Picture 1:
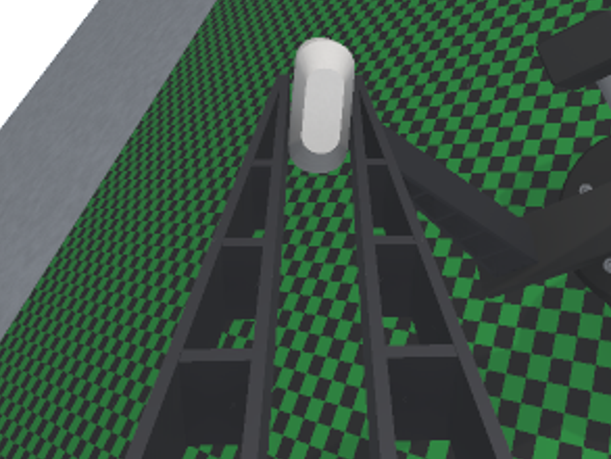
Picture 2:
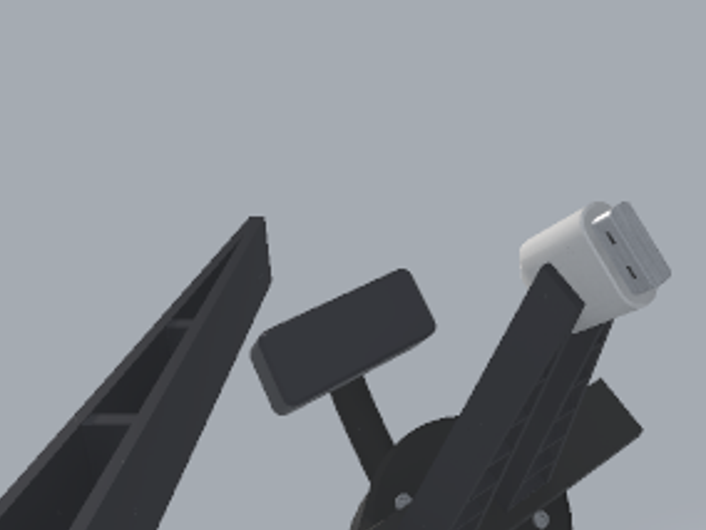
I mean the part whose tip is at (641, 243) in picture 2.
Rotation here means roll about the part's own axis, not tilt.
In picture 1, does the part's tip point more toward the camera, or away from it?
Away

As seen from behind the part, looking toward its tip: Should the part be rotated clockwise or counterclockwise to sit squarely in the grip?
Counterclockwise
